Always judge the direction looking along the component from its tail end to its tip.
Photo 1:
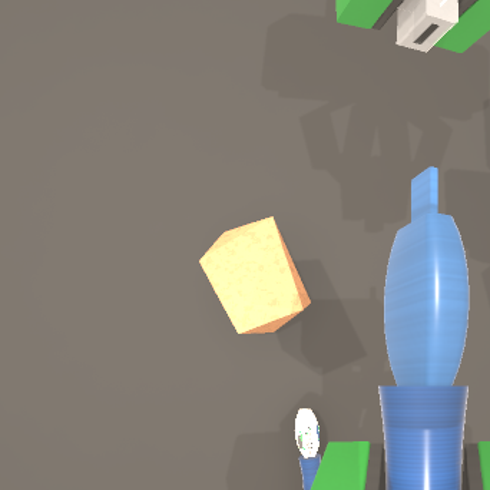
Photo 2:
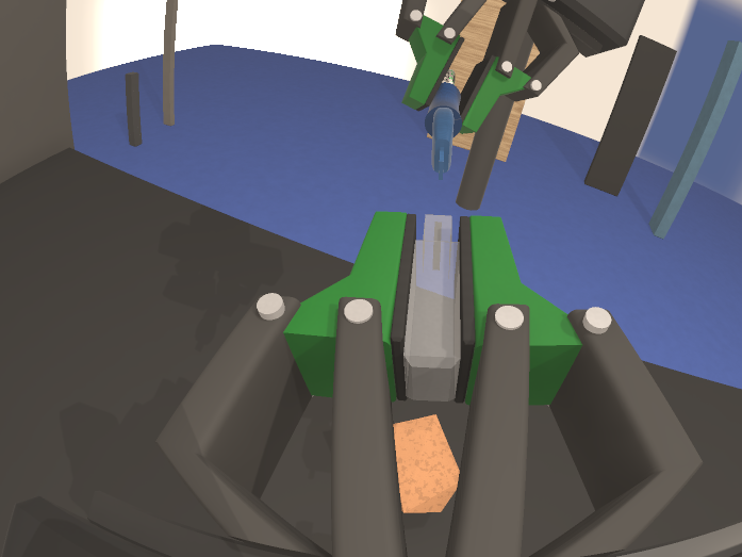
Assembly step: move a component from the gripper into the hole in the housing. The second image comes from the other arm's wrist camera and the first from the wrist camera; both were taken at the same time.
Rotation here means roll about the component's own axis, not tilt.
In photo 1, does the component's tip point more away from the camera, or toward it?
away
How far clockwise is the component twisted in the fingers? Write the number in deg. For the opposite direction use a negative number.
+27.2
